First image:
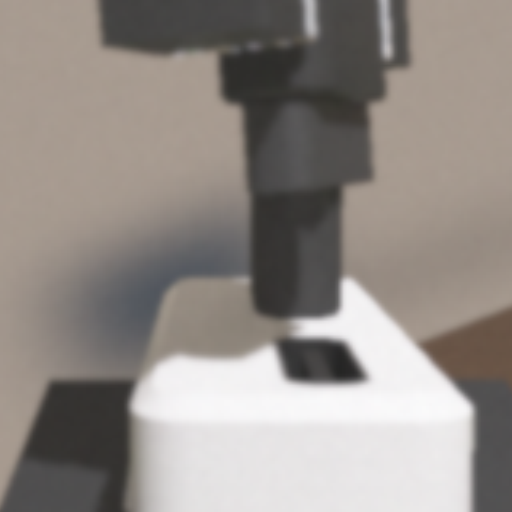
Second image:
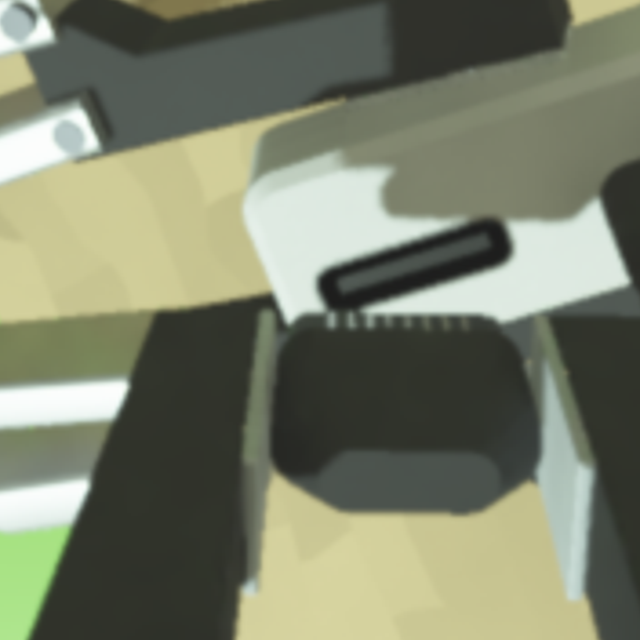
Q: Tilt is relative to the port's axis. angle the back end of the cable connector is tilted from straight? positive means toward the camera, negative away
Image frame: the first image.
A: -1.6°

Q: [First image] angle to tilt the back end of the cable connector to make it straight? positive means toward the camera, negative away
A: +1.6°

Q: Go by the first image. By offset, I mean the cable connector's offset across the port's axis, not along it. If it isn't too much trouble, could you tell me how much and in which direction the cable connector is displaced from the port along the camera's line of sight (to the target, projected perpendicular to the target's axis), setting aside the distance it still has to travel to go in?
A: 2 mm toward the camera

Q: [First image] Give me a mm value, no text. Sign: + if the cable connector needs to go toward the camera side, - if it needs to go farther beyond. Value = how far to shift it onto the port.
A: -2

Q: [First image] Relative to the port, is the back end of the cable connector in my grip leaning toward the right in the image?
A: No

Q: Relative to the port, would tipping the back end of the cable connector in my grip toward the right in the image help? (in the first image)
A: Yes
